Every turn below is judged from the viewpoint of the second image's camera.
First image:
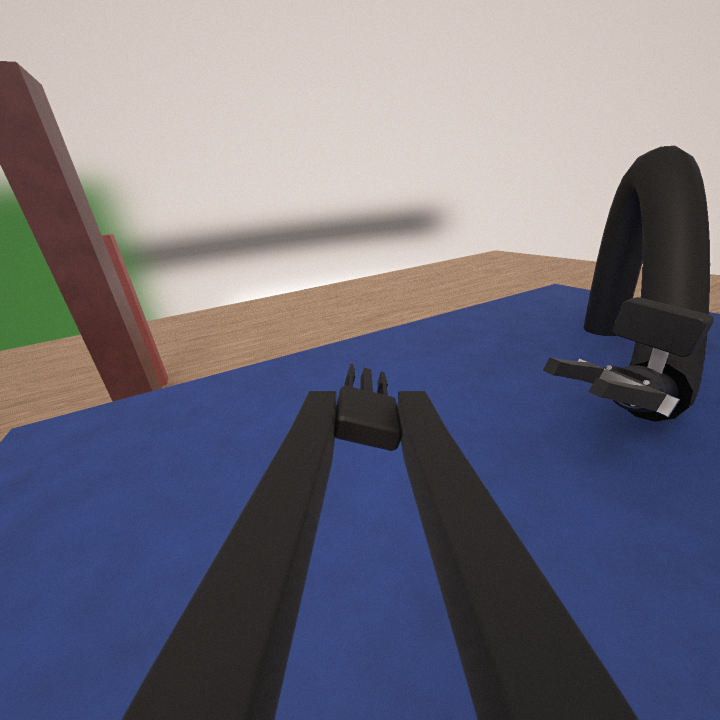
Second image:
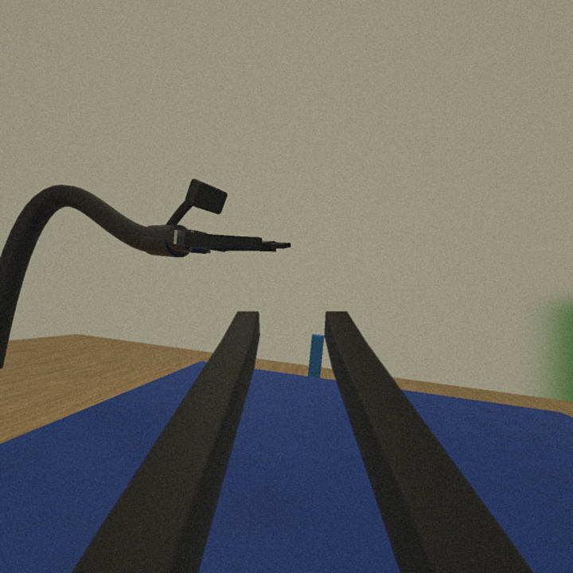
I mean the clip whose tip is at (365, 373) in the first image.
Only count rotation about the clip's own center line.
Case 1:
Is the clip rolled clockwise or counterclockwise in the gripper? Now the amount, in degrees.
counterclockwise, 15°
